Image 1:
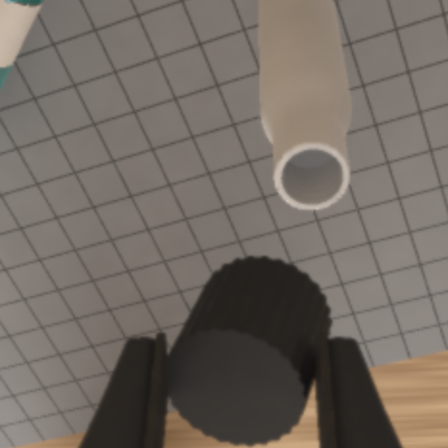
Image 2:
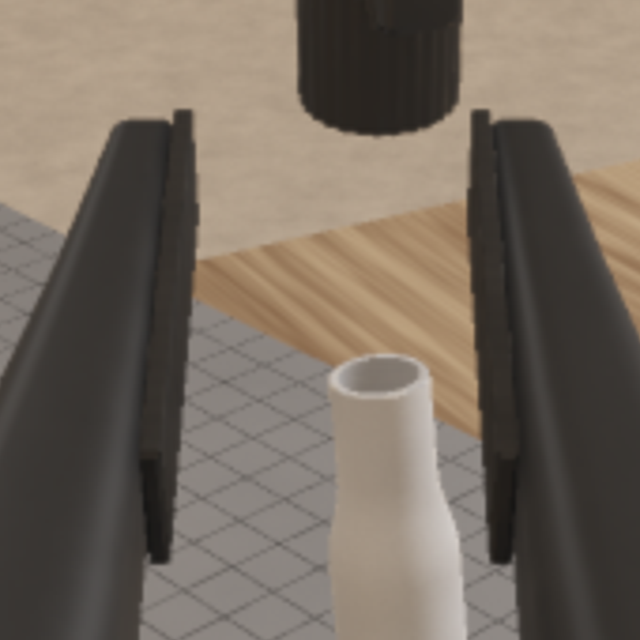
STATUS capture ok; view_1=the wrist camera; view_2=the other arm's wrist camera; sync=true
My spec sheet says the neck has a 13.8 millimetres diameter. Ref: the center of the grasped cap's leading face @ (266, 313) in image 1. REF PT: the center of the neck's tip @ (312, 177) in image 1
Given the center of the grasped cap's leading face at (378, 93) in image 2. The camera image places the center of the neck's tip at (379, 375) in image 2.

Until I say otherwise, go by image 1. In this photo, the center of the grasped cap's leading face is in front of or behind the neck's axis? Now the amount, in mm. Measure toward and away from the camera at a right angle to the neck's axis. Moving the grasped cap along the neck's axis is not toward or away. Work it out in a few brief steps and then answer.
Image 1: leading end at (266, 313), neck at (312, 177)
Image 2: leading end at (378, 93), neck at (379, 375)
Let g be the gap along the axis, d the offset away from image 1's camera, and s the offset to the right in image 1
s ≈ -8.8 mm
In image 1 it looks 19.2 mm out along the axis: 0.48 g + 0.88 d + 0.04 s = 19.2
In image 2 it looks 34.8 mm out along the axis: 0.9 g + 0.18 d + 0.39 s = 34.8
Solving: g = 42.7 mm, d = -1.1 mm
Final answer: in front, 1.1 mm

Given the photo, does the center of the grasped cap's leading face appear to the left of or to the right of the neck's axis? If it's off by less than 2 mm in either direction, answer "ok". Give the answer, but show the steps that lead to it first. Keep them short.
Leading end at (266, 313), neck at (312, 177)
Gap along the axis ≈ 42.4 mm
Pushed straight on, it lands at (263, 176)
Its miss has a component of 48.9 px to the left
Scale that way ≈ 5.54 px/mm
Offset = 48.9 / 5.54 = 8.8 mm
Final answer: left

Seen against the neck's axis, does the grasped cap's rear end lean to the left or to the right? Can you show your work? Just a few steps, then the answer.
Leading end at (266, 313)
10 mm back along its center line: (249, 352)
If it were straight, that would be at (266, 354)
The difference has a component of 17.3 px to the left
At about 7.02 px/mm, that's 17.3 / 7.02 = 2.5 mm
Its rear end leans asin(2.5 / 10) = 14° that way, so its leading end points to the right
Final answer: left

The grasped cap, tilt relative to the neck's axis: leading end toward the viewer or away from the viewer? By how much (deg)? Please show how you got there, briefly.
Leading end at (266, 313)
10 mm back along its center line: (249, 352)
If it were straight, that would be at (266, 354)
The difference has a component of 2.0 px toward the viewer
At about 5.55 px/mm, that's 2.0 / 5.55 = 0.4 mm
Its rear end leans asin(0.4 / 10) = 2° that way, so its leading end points away from the viewer
Final answer: away, 2°
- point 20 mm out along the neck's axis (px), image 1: (317, 235)
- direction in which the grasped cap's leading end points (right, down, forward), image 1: [0.25, -0.60, 0.76]
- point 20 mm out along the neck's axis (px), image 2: (367, 238)
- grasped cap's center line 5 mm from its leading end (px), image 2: (379, 58)
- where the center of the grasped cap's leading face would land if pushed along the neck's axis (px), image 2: (404, 400)

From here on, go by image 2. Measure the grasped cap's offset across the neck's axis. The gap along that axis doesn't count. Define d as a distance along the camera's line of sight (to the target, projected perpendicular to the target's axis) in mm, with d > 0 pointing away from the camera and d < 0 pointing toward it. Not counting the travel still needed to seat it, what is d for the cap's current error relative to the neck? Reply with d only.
-8.3
